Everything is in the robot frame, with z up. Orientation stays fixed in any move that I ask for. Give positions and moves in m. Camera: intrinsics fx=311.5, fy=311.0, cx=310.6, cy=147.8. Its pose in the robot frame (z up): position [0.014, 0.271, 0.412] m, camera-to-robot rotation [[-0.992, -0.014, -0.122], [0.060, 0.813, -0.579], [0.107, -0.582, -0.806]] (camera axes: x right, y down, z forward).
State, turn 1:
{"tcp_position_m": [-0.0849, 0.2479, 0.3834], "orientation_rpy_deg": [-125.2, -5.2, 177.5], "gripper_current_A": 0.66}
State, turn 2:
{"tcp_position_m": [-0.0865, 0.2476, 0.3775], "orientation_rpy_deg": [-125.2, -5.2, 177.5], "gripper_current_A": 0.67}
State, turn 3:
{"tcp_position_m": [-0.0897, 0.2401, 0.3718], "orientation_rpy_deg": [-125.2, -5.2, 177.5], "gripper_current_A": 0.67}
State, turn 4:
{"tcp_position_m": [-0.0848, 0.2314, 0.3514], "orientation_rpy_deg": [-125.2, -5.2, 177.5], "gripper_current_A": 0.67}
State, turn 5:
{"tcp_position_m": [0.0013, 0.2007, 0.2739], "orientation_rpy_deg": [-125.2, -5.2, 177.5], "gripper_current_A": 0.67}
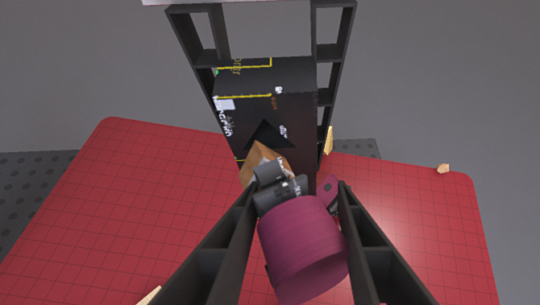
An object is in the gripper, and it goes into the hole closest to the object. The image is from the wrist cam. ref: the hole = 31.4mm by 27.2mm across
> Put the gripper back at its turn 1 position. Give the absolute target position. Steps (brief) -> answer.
Now at [0.0013, 0.2007, 0.2739]
Move by [-0.0862, 0.0472, 0.1095]
x: 0.0013 - 0.0862 = -0.0849
y: 0.2007 + 0.0472 = 0.2479
z: 0.2739 + 0.1095 = 0.3834
Answer: [-0.0849, 0.2479, 0.3834]
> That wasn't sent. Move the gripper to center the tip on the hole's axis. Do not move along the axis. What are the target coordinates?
[-0.0028, 0.2007, 0.2720]
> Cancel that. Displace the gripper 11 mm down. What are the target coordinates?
[0.0013, 0.2007, 0.2629]
